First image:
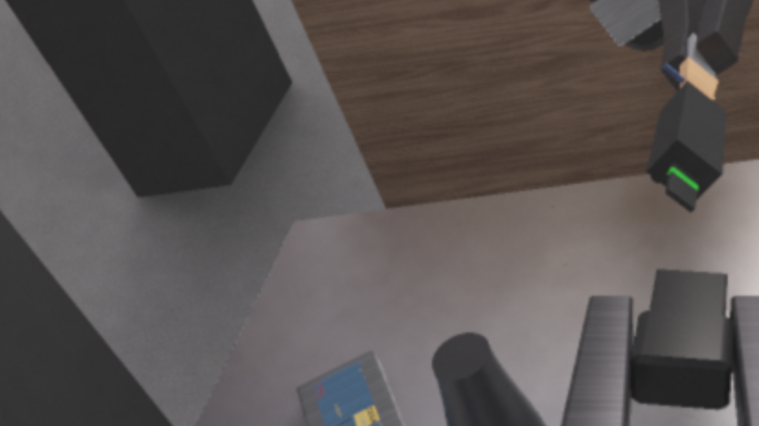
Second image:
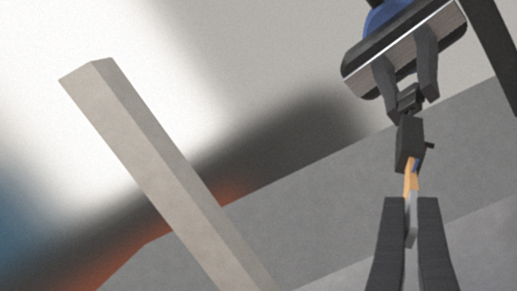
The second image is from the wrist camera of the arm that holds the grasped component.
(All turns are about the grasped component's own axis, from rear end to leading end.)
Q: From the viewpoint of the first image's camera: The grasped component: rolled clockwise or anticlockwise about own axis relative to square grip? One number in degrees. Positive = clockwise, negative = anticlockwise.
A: -14

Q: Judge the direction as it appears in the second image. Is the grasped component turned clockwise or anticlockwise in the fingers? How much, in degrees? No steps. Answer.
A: 14° clockwise

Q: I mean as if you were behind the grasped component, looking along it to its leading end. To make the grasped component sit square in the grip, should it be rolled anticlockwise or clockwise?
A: Anticlockwise

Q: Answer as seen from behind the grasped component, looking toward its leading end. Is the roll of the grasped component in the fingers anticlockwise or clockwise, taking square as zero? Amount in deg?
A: 14° clockwise
